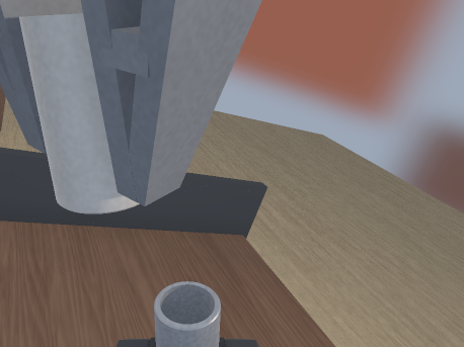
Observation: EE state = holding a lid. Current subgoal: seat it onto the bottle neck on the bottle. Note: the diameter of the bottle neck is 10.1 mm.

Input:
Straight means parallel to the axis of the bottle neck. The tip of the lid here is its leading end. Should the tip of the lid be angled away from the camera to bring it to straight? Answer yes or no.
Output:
yes
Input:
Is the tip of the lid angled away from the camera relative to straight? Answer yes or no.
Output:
no
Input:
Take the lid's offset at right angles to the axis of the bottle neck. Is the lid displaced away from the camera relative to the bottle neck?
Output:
Yes
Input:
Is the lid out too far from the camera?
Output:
Yes
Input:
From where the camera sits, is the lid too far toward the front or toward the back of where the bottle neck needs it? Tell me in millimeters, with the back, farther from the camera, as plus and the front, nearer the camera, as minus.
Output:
+3.4 mm
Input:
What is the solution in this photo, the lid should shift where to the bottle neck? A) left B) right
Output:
B
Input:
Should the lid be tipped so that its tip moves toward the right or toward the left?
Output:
Its tip should move toward the left.
